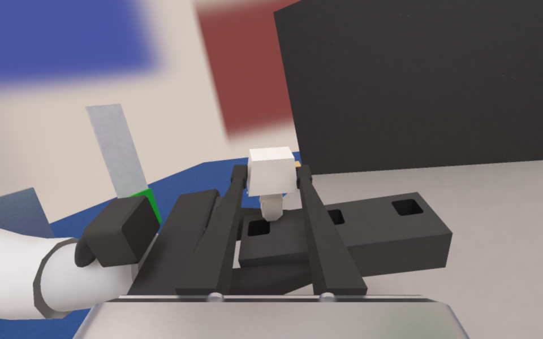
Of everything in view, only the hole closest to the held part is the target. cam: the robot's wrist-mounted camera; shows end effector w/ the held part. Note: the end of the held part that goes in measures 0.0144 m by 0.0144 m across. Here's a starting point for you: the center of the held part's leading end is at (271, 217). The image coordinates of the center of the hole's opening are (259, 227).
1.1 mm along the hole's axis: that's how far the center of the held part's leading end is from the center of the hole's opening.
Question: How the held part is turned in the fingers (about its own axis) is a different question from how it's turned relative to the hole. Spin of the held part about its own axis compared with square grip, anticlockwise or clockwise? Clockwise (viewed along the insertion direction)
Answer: anticlockwise
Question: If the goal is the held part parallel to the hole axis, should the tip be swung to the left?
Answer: no
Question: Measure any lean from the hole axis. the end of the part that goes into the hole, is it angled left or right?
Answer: left
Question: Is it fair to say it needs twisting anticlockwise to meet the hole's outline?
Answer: No
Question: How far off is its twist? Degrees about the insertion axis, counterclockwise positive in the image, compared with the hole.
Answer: +9
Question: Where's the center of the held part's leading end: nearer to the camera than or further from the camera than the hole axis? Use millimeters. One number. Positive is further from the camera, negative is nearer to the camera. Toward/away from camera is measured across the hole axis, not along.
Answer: 6.0
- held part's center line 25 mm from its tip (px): (271, 190)
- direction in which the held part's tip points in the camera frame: [0.00, 0.87, 0.49]
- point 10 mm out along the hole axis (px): (256, 216)
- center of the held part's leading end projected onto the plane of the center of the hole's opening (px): (271, 218)
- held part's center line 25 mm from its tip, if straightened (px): (265, 190)
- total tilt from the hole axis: 10 degrees
